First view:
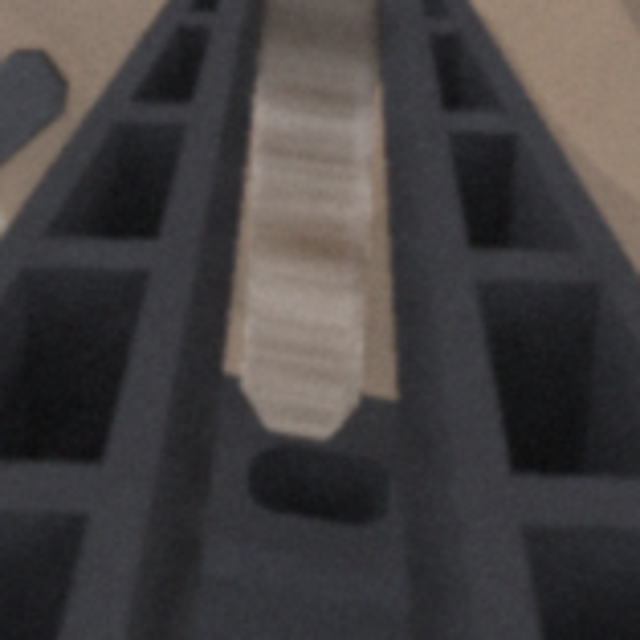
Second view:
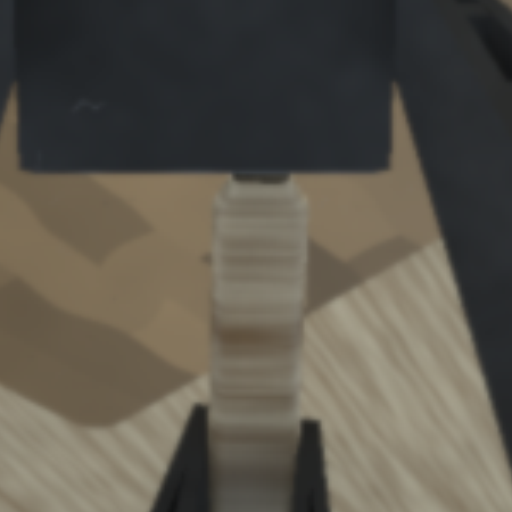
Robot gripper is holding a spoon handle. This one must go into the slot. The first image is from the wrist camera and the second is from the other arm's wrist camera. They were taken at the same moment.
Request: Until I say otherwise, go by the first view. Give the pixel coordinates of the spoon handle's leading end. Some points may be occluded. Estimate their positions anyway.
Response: (298, 424)
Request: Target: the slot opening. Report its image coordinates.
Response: (320, 483)
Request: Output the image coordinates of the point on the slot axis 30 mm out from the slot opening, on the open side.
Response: (328, 229)
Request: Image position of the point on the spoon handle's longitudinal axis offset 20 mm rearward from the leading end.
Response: (308, 247)
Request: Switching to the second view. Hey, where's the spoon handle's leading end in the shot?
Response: (261, 176)
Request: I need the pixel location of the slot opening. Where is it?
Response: (241, 133)
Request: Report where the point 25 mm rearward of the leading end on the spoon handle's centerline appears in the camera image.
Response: (256, 342)
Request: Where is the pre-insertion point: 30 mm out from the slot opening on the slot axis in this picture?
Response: (239, 349)
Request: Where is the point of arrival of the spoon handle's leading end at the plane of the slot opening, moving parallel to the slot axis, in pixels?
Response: (261, 130)
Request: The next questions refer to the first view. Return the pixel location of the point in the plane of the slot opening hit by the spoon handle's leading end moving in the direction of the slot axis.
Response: (297, 474)
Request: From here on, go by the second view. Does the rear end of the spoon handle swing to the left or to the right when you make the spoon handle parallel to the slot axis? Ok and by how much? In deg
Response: 1 degree right
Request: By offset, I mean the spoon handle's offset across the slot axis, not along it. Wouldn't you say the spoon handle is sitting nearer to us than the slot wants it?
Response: No
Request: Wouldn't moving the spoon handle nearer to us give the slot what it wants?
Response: Yes
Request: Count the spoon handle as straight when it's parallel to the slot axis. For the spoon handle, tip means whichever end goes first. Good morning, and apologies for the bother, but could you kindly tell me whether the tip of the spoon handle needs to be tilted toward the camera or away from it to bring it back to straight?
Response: Away
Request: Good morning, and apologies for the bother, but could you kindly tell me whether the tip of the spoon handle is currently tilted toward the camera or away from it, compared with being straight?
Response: Toward
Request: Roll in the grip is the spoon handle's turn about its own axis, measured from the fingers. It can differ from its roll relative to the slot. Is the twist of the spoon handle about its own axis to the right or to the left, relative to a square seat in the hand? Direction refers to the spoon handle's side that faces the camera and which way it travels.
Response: Right
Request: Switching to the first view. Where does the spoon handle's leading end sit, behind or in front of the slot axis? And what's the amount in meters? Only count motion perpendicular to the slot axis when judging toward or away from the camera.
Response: 0.0011 m behind
